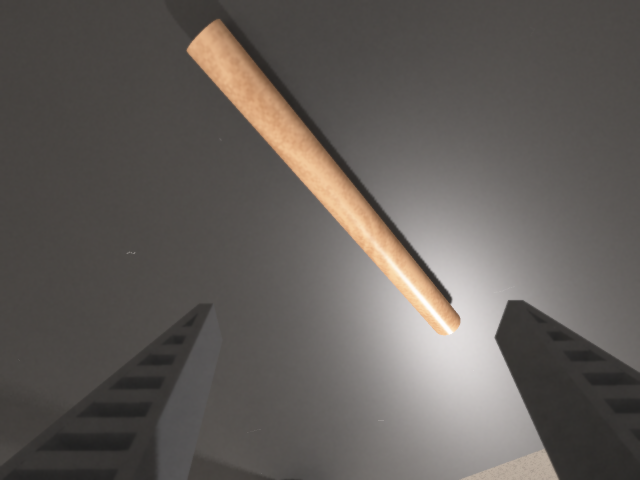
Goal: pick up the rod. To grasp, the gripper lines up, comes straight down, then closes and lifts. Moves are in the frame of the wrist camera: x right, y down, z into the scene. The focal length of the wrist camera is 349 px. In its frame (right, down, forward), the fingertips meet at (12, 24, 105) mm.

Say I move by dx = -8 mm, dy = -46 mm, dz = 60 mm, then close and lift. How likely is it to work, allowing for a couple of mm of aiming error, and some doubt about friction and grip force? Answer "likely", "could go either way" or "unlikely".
unlikely

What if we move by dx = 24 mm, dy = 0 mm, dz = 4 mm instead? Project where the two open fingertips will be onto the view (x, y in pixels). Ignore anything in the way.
(298, 319) and (572, 316)

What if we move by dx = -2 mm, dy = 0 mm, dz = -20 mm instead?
(188, 341) and (536, 338)

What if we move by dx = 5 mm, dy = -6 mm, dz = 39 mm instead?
(256, 285) and (462, 283)
